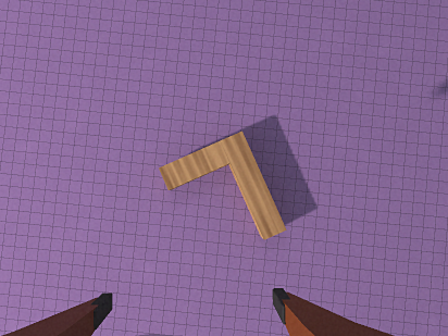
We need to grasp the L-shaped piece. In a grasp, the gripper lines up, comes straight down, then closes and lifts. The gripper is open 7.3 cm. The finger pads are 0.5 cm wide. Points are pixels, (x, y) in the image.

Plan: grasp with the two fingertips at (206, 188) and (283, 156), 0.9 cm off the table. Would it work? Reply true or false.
true
